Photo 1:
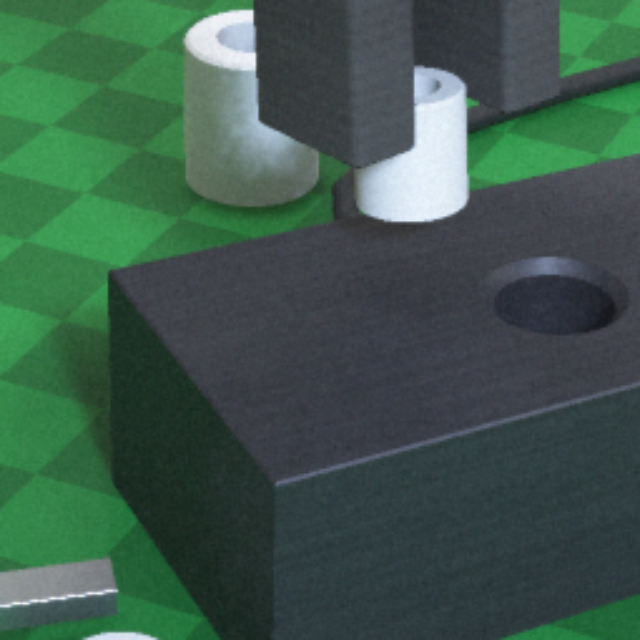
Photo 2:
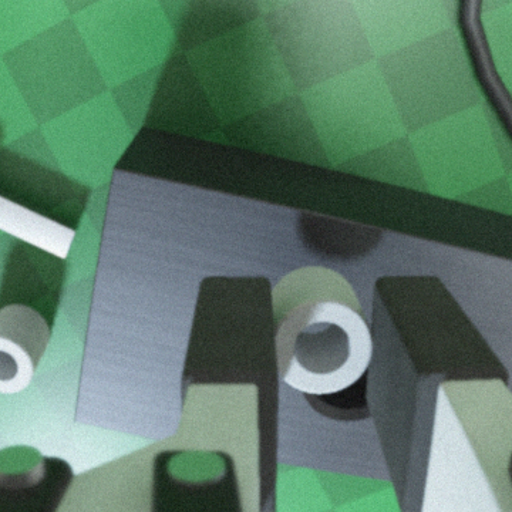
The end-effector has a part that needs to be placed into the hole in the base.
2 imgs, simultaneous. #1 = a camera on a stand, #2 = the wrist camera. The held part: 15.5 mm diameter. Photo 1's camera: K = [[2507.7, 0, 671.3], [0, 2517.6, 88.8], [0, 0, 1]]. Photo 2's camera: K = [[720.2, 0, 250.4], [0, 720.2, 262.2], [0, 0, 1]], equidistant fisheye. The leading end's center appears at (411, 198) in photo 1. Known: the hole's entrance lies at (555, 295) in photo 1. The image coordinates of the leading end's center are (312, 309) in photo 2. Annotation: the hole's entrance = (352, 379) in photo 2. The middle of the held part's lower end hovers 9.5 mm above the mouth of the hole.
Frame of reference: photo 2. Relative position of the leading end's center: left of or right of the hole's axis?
Left
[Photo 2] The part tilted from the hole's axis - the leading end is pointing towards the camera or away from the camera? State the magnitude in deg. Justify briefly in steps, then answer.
If it were straight, the part would be seen about 27° from end-on
It's seen about 21° from end-on
Its back end leans 27 - 21 = 6° towards the camera, so its leading end points away from the camera
Answer: Away, 6°
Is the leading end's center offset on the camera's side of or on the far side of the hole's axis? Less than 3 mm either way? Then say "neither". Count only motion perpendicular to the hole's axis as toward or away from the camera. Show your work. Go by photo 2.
Photo 2: leading end at (312, 309), hole at (352, 379)
Photo 1: leading end at (411, 198), hole at (555, 295)
Let g be the gap along the axis, d the offset away from photo 2's camera, and s the offset to the right in photo 2
s ≈ -4.7 mm
In photo 2 it looks -13.2 mm out along the axis: 0.54 g + 0.84 d + 0.03 s = -13.2
In photo 1 it looks 11.9 mm out along the axis: 0.86 g - 0.27 d + 0.44 s = 11.9
Solving: g = 9.5 mm, d = -21.6 mm
Answer: Camera's side
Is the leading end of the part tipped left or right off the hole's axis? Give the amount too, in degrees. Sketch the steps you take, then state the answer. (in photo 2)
Leading end at (312, 309)
10 mm back along its center line: (318, 331)
If it were straight, that would be at (317, 337)
The difference has a component of 2.3 px right
At about 6.28 px/mm, that's 2.3 / 6.28 = 0.4 mm
Its back end leans asin(0.4 / 10) = 2° that way, so its leading end points left
Answer: Left, 2°
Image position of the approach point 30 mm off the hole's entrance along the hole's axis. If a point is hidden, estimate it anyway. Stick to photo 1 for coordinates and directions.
(569, 101)
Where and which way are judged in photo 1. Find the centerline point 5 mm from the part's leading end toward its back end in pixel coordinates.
(410, 165)
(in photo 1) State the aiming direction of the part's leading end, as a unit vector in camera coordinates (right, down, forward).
[-0.01, 0.93, 0.37]
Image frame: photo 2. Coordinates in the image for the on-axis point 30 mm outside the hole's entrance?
(374, 475)
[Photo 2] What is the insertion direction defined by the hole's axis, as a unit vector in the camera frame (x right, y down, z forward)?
[0.00, -0.38, 0.92]
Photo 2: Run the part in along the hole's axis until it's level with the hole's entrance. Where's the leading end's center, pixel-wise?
(308, 286)
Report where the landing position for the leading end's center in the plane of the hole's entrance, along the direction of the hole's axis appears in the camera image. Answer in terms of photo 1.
(409, 257)
